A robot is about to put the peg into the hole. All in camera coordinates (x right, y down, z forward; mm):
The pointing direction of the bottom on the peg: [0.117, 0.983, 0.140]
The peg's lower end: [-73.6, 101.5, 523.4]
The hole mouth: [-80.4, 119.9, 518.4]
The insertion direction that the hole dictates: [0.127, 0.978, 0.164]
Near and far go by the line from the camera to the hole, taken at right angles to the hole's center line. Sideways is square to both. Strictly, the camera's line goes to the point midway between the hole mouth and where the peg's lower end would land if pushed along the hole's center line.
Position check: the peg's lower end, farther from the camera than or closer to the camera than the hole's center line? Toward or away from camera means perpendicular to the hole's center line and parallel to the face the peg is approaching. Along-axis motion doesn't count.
farther
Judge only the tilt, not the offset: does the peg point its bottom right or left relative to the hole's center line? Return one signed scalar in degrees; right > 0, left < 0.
-1
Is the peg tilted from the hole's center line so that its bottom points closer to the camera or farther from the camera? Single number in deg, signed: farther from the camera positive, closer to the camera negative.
-1
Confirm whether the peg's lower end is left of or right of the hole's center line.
right
